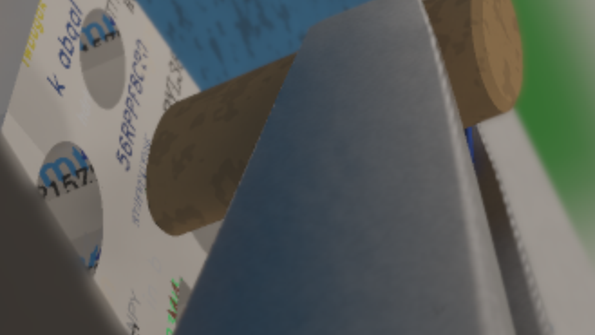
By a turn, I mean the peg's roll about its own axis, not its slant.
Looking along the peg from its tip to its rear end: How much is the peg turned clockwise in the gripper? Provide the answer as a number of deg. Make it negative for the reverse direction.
+11.1
